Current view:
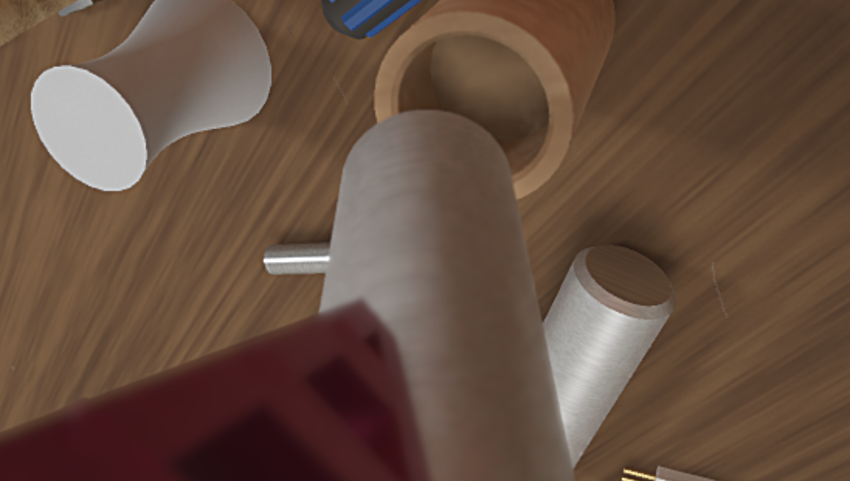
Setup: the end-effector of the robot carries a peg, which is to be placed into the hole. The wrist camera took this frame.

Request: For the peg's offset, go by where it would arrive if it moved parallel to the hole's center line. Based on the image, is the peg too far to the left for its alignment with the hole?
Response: Yes
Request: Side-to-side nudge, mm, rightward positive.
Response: 1.6 mm
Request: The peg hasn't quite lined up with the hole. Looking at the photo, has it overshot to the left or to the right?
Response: It has overshot to the left.
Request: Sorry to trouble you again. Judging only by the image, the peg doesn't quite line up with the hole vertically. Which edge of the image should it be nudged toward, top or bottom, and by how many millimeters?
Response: Top, 3.5 mm
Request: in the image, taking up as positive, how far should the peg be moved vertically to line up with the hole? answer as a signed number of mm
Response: +3.5 mm
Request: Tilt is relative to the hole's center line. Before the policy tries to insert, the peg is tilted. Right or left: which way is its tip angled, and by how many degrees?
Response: Left, 19 degrees
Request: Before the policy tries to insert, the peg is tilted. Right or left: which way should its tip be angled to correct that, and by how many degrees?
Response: Right, 19 degrees
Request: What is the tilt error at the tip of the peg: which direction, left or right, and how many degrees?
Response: Left, 19°
